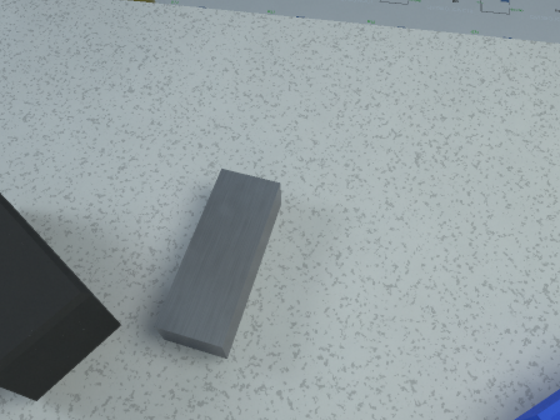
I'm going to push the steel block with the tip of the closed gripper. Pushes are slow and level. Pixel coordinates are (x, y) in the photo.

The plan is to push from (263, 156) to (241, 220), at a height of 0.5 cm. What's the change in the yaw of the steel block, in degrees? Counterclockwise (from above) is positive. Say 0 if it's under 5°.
0

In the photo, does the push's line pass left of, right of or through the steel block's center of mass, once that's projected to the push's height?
Through it

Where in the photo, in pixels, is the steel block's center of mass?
(224, 258)

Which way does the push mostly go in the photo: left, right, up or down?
down
